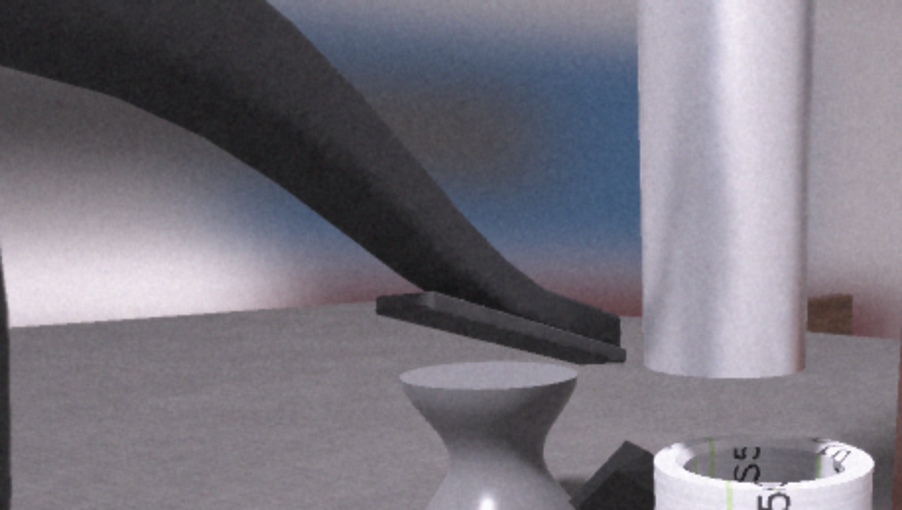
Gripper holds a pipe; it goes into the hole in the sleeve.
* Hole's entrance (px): (764, 458)
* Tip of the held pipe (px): (725, 364)
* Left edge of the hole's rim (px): (683, 457)
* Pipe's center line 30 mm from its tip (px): (726, 111)
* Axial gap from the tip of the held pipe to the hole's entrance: 11.9 mm
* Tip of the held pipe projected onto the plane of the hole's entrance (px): (725, 455)
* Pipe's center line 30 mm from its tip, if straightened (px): (726, 111)

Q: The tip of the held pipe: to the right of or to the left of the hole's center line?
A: Left

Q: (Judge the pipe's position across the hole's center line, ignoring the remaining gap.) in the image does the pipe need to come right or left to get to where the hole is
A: right
